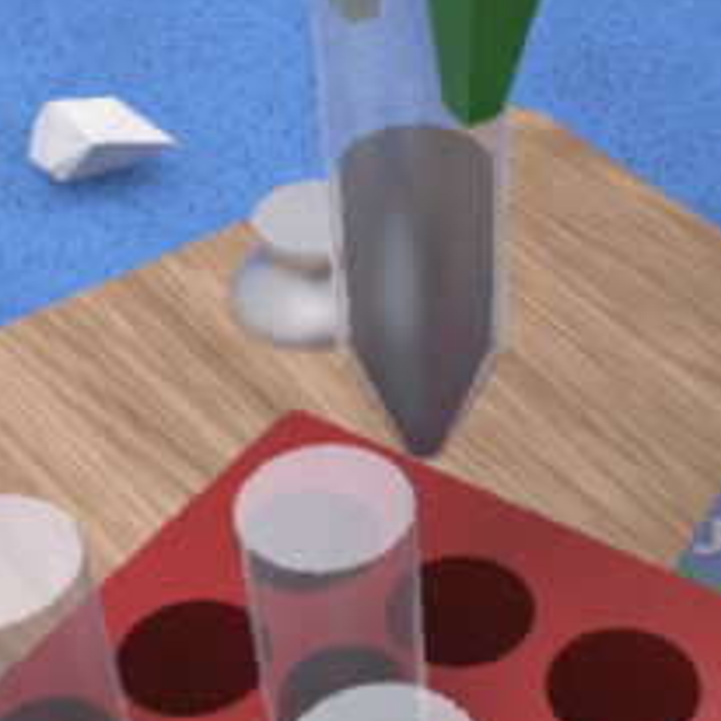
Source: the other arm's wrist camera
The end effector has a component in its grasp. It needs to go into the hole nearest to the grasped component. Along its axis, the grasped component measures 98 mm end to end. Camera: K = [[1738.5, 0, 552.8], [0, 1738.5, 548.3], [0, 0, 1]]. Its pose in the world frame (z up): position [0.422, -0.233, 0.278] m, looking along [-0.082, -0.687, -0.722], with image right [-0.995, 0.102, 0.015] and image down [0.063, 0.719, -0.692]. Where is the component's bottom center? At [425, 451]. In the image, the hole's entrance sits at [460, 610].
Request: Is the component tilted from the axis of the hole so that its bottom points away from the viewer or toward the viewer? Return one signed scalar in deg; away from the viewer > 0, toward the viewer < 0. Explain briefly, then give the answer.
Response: If it were straight, the component would be seen about 47° from end-on
It's seen about 48° from end-on
Its rear end leans 48 - 47 = 1° away from the viewer, so its bottom points toward the viewer
Answer: -1

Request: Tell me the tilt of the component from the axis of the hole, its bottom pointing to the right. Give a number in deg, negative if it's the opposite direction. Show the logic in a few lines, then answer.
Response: Bottom at [425, 451]
50 mm back along its center line: [417, 195]
If it were straight, that would be at [411, 197]
The difference has a component of 5.3 px to the right
At about 6.95 px/mm, that's 5.3 / 6.95 = 0.8 mm
Its rear end leans asin(0.8 / 50) = 1° that way, so its bottom points to the left
Answer: -1

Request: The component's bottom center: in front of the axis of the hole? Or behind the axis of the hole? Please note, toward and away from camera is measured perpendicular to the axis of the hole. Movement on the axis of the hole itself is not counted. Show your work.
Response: Bottom at [425, 451], hole at [460, 610]
Gap along the axis ≈ 34.9 mm
Pushed straight in, it lands at [432, 593]
Its miss has a component of 17.4 px away from the viewer
Scale that way ≈ 4.16 px/mm
Offset = 17.4 / 4.16 = 4.2 mm
Answer: behind

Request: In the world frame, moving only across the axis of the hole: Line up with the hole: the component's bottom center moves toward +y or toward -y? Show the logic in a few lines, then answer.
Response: Move to the right ≈ 4.8 mm, along [-1.00, 0.03, 0.00]
Move away from the viewer ≈ -4.2 mm, along [-0.03, -1.00, 0.00]
y: 4.8 × 0.03 + -4.2 × -1.0 = 4.3 mm
Answer: +y

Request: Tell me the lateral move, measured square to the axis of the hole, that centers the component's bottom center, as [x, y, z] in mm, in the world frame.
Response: [-4.7, 4.3, 0.0]

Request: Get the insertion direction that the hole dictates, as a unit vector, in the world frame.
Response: [0.00, 0.00, -1.00]
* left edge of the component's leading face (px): [405, 451]
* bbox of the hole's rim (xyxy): [384, 555, 535, 667]
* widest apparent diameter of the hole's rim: 151 px
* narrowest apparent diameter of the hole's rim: 112 px
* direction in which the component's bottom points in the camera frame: [-0.03, 0.70, 0.71]
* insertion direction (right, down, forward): [-0.02, 0.69, 0.72]
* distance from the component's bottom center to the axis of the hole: 6.4 mm
